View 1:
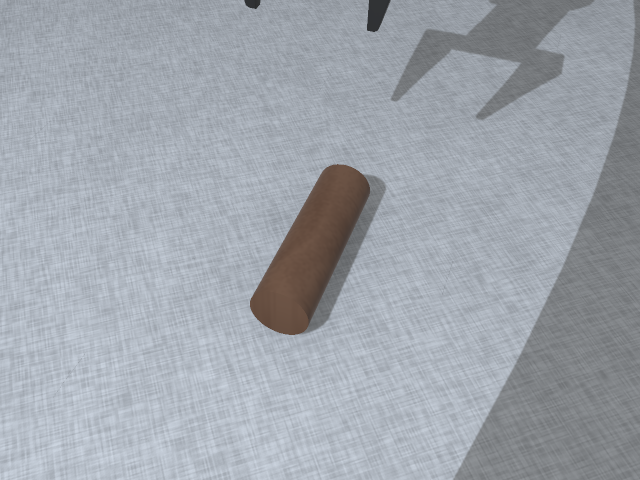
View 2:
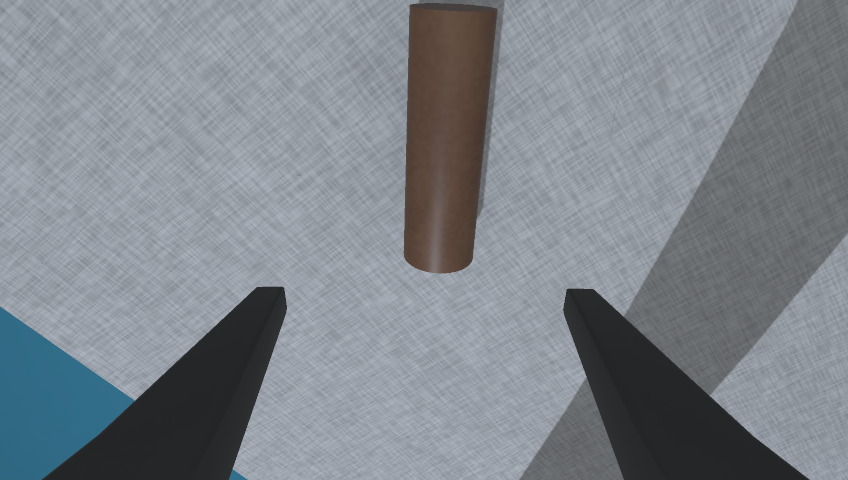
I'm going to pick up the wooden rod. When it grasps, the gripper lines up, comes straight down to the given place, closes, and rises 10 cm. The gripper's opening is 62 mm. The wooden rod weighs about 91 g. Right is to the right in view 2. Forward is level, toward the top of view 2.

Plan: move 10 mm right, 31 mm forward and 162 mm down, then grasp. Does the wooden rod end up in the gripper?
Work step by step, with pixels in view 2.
Open fingertips: (378, 43) and (509, 44)
Their height above the table: 13 mm
Way in: clear.
The fingers overlap it by 26 mm from their tips.
Width at the pads: 38 mm
Once gripped, the pads press on it head-on.
Weight: about 91 g
Center of mass: (444, 145), 47 mm horizontally from the middle of where it's gripped
The pads can hold that.
Answer: Yes
